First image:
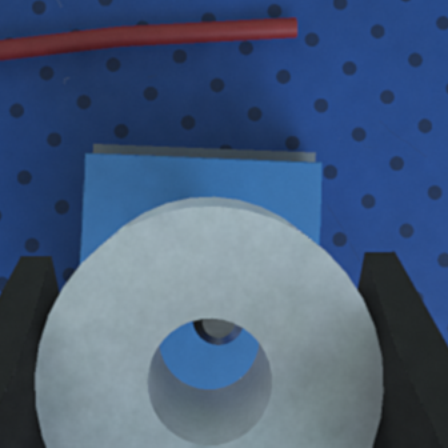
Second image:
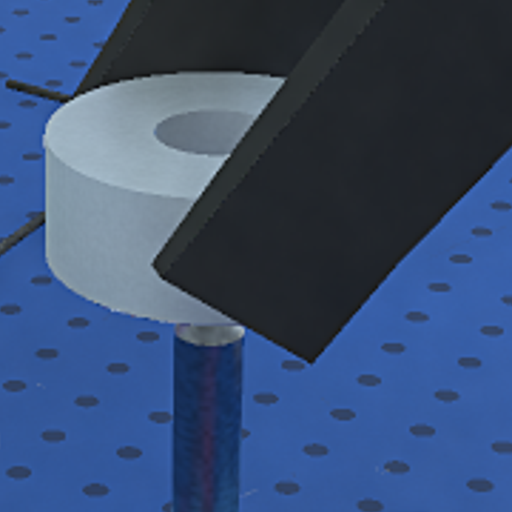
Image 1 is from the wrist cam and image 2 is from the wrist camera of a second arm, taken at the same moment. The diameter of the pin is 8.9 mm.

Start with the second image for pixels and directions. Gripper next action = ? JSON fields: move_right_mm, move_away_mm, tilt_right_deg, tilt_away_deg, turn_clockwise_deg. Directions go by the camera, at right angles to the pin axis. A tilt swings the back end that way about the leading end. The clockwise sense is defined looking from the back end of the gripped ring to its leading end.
{"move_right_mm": -0.2, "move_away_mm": 1.7, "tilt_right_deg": 0, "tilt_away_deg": 0, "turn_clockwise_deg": 0}
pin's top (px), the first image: (218,321)
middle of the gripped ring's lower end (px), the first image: (209,338)
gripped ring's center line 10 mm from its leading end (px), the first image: (209,362)
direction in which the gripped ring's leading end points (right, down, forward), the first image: [-0.01, 0.05, 1.00]
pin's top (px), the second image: (209,317)
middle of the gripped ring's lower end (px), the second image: (212,253)
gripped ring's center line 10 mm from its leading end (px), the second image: (214,180)
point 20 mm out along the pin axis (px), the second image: (212,173)
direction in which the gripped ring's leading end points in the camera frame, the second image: [0.04, 0.91, 0.41]
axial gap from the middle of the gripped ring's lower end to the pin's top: 9.7 mm
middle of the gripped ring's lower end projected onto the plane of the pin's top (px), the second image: (210,323)
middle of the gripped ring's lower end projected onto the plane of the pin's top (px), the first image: (208,319)
